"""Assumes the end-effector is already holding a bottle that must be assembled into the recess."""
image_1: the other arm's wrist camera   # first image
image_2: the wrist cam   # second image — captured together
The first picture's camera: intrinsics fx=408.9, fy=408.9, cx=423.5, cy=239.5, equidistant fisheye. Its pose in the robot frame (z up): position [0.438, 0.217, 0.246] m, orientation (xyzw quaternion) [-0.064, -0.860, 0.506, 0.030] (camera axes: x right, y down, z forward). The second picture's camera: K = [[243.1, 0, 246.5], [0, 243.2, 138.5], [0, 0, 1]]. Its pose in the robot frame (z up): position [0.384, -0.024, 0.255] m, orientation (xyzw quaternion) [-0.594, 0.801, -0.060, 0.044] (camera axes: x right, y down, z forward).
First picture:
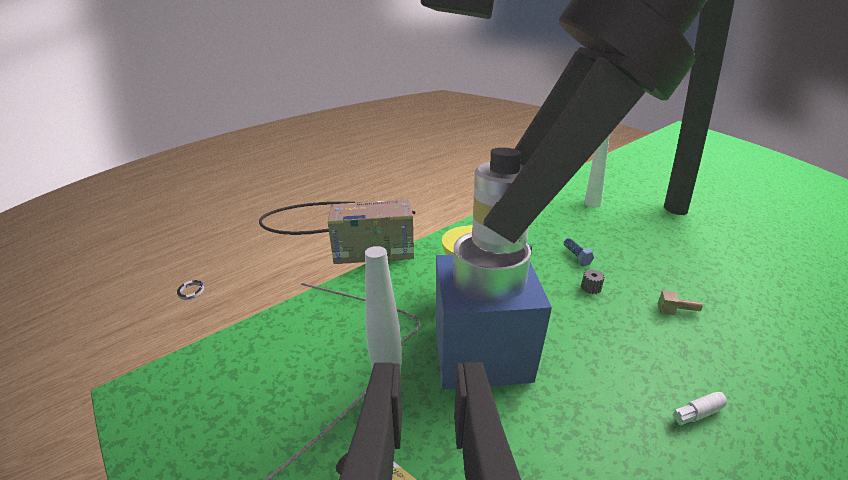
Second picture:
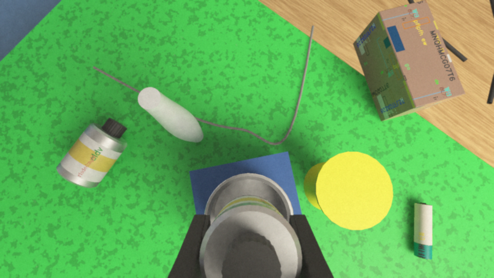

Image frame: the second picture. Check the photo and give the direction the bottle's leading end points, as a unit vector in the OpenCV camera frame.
[0.00, 0.15, 0.99]
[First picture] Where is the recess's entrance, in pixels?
[492, 247]
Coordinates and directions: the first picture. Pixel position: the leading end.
[499, 241]
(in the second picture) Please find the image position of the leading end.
[249, 228]
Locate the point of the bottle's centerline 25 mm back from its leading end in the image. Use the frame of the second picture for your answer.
[249, 239]
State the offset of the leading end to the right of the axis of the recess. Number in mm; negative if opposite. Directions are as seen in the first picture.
4.3
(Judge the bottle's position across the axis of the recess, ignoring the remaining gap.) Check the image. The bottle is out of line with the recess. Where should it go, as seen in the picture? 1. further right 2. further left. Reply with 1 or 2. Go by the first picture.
2
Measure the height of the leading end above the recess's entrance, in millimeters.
5.2 mm
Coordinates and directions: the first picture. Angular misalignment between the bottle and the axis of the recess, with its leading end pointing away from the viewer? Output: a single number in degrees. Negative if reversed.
0
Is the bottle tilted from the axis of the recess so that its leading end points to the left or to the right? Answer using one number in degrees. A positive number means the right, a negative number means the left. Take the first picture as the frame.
0
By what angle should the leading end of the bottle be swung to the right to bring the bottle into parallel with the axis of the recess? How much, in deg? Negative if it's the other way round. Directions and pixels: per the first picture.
0
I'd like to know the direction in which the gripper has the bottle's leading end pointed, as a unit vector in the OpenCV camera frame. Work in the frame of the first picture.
[0.01, 0.87, 0.48]
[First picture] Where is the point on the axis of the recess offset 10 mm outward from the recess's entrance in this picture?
[493, 235]
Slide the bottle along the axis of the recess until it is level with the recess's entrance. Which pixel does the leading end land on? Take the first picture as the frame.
[498, 248]
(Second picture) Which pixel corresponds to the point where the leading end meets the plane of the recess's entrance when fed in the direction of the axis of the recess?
[249, 226]
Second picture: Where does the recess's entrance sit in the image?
[249, 218]
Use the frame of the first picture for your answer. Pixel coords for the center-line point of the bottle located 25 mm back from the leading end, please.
[501, 208]
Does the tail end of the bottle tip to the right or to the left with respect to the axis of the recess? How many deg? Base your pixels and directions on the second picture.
0 degrees
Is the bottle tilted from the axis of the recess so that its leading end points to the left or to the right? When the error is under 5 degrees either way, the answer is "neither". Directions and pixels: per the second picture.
neither
